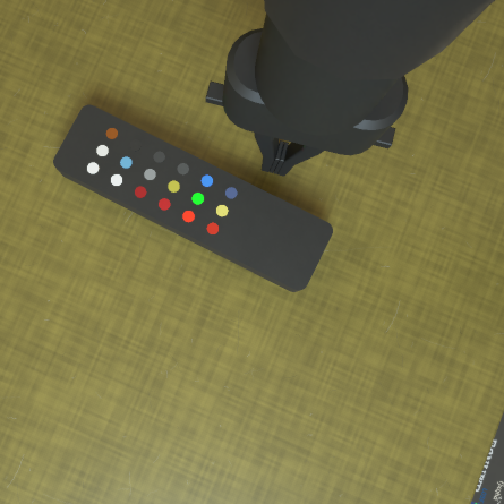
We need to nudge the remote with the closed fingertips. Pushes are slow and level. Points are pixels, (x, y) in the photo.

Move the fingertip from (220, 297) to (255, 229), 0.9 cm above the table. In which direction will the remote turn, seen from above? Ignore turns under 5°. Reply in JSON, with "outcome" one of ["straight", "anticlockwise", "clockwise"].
{"outcome": "anticlockwise"}
